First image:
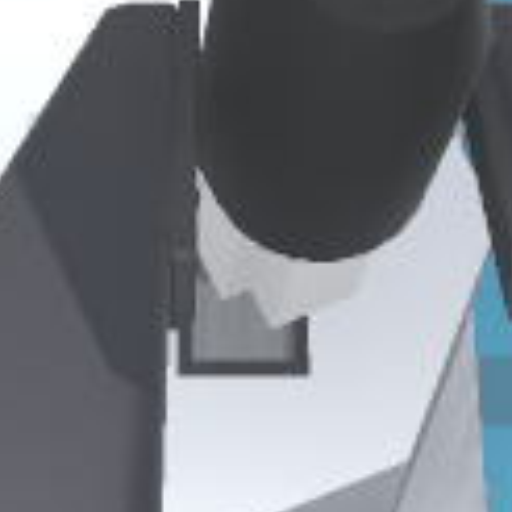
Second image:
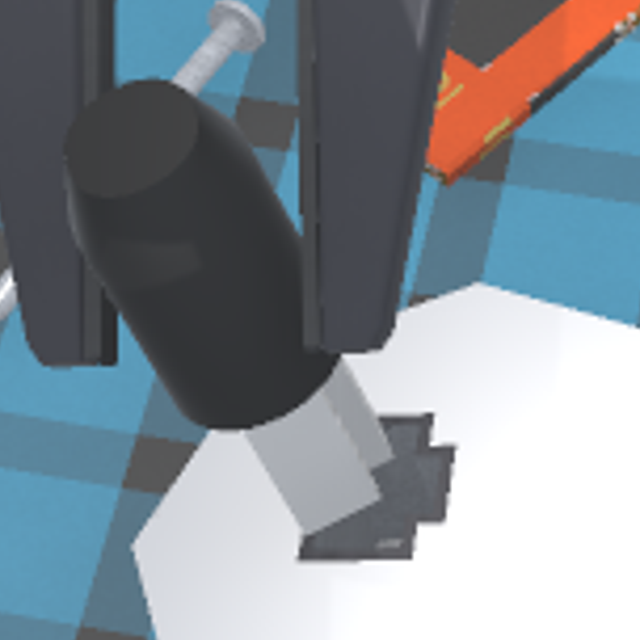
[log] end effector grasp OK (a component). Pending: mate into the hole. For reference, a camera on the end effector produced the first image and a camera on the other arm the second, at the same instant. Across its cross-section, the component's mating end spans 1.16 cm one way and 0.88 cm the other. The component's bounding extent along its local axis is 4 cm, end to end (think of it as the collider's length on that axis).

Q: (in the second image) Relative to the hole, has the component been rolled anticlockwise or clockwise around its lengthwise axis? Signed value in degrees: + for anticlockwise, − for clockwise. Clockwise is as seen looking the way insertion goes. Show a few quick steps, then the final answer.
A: Across its tip, its midline runs from [273, 493] to [373, 443]
Matched to the hole, that would run from [272, 474] to [375, 462]
So it's rolled about 26° anticlockwise
Answer: 26
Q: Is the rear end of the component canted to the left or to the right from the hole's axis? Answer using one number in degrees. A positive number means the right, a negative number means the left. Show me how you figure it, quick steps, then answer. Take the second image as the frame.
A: Tip at [323, 468]
30 mm back along its center line: [181, 224]
If it were straight, that would be at [222, 217]
The difference has a component of 40.5 px to the left
At about 13.58 px/mm, that's 40.5 / 13.58 = 3.0 mm
Its rear end leans asin(3.0 / 30) = 6° that way, so its tip points to the right
Answer: -6
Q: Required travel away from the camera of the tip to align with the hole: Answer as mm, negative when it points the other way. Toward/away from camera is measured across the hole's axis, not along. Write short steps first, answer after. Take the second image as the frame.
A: The second image: tip at [323, 468], hole at [366, 487]
The first image: tip at [275, 243], hole at [242, 280]
Let g be the gap along the axis, d the offset away from the second image's camera, and s the offset to the right in the second image
s ≈ -2.6 mm
In the second image it looks 2.6 mm out along the axis: 0.65 g + 0.76 d + 0.01 s = 2.6
In the first image it looks 2.7 mm out along the axis: 0.38 g - 0.82 d - 0.42 s = 2.7
Solving: g = 4.1 mm, d = -0.1 mm
Answer: 0.1
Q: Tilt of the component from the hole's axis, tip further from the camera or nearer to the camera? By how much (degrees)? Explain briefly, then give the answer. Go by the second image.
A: If it were straight, the component would be seen about 41° from end-on
It's seen about 44° from end-on
Its rear end leans 44 - 41 = 3° further from the camera, so its tip points nearer to the camera
Answer: Nearer, 3 degrees
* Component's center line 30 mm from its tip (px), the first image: [344, 31]
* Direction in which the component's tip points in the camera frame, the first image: [-0.11, 0.48, 0.87]
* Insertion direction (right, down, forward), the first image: [0.00, 0.48, 0.88]
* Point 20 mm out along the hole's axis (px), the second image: [303, 326]
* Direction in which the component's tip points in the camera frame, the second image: [0.36, 0.69, 0.63]
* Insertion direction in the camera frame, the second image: [0.26, 0.71, 0.66]
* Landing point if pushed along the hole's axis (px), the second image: [336, 500]
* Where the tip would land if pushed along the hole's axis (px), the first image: [274, 265]
